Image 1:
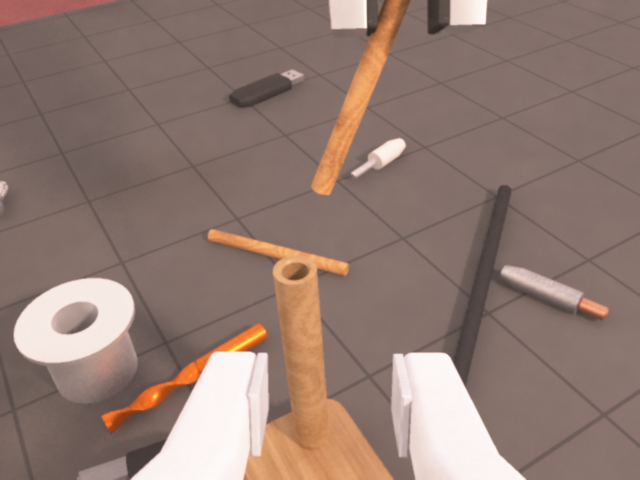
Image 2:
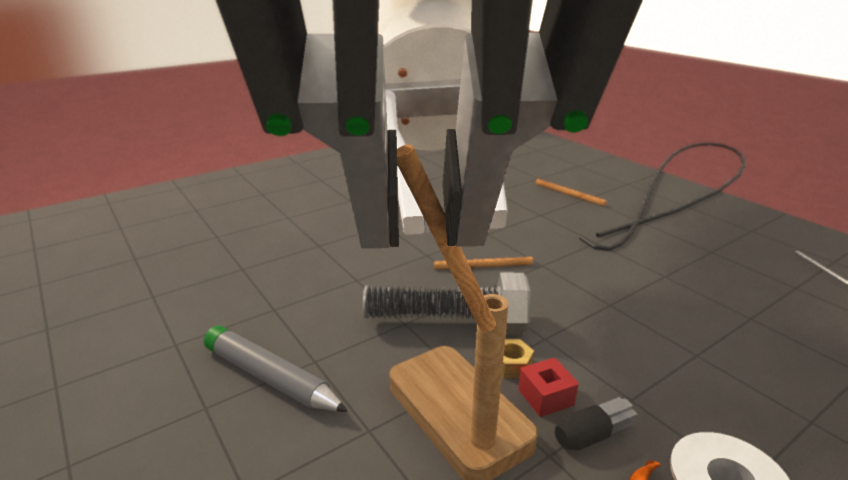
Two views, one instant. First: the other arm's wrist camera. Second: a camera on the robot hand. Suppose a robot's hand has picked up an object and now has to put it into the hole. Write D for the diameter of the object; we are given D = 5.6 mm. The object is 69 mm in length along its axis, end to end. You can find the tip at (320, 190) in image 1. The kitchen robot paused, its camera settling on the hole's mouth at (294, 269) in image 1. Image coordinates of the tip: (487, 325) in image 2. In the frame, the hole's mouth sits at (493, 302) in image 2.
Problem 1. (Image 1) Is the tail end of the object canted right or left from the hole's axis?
Right
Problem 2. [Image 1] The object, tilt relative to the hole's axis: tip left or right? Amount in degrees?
Left, 23°
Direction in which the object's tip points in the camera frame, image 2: [0.38, 0.72, 0.58]
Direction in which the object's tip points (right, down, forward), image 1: [-0.35, 0.80, 0.48]
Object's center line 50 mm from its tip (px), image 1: (393, 9)
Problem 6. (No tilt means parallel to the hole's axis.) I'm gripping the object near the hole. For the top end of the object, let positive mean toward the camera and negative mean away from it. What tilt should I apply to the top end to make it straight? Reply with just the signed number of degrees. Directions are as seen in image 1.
7
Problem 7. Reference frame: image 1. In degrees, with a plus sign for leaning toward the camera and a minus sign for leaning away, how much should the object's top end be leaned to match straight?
+7°
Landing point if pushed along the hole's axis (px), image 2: (486, 344)
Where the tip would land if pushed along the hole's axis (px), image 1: (322, 212)
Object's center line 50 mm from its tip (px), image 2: (430, 208)
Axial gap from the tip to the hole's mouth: 7 mm
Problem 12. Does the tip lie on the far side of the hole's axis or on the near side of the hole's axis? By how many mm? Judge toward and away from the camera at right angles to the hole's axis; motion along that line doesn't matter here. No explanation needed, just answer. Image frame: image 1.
Far side, 23 mm
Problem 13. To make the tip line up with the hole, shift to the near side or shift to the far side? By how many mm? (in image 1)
Near side, 23 mm
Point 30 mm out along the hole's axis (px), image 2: (499, 230)
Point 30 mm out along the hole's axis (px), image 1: (284, 168)
